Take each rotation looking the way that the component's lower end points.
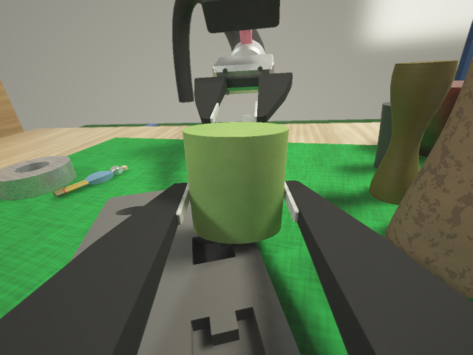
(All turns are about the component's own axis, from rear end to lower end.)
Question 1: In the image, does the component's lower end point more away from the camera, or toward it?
away
